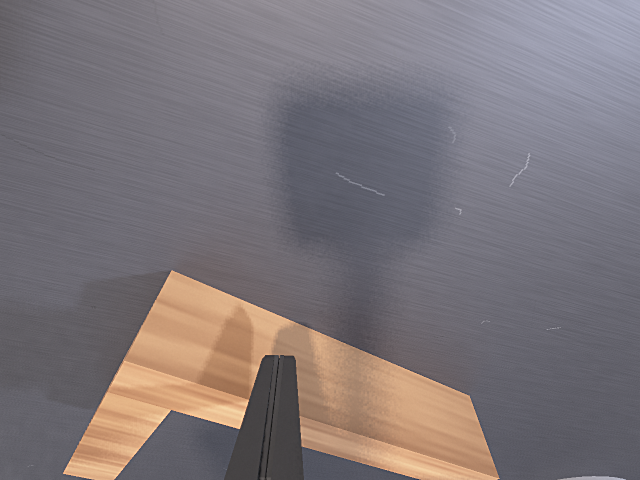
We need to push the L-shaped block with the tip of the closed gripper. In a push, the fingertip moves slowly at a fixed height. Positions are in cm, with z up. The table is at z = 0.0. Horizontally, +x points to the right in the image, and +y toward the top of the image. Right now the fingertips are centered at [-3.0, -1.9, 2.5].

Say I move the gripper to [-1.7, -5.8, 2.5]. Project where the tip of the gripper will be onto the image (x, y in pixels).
[321, 421]

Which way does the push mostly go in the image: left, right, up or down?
down

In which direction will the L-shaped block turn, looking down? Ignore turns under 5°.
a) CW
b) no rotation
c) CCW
a
